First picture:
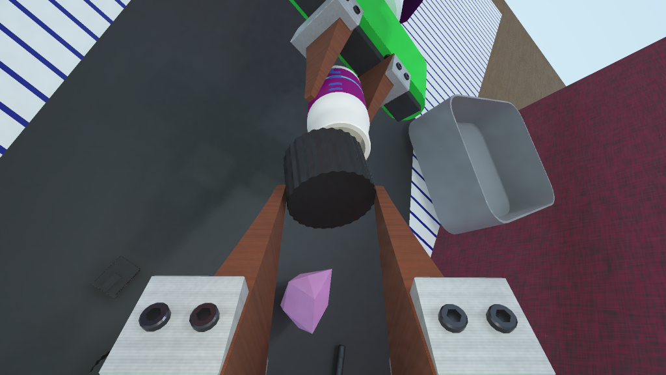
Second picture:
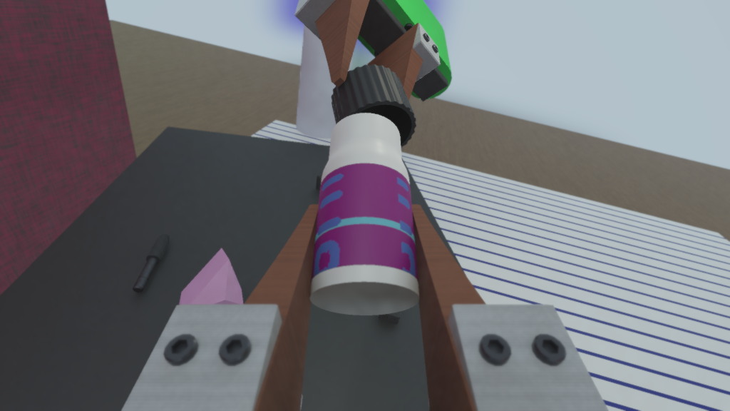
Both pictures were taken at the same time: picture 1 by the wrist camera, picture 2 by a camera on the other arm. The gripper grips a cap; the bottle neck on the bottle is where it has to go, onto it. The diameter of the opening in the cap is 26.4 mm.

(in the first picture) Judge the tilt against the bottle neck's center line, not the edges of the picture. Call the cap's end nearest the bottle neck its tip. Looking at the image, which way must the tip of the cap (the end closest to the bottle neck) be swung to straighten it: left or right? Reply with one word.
right
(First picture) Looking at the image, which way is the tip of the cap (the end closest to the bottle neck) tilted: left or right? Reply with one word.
left
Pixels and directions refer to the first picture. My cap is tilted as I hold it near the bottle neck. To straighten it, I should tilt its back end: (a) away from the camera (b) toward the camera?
b
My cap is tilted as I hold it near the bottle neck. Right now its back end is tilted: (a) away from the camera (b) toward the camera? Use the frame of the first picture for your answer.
a
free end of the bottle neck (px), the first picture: [340, 149]
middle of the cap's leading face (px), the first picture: [323, 159]
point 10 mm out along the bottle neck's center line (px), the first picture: [341, 164]
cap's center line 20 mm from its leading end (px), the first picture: [332, 200]
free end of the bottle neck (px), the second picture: [365, 138]
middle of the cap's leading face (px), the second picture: [378, 132]
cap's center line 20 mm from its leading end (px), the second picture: [367, 98]
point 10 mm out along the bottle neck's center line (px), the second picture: [365, 119]
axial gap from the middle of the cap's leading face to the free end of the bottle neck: 8 mm
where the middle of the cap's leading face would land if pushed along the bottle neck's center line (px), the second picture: [378, 147]
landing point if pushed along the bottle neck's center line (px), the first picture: [323, 148]
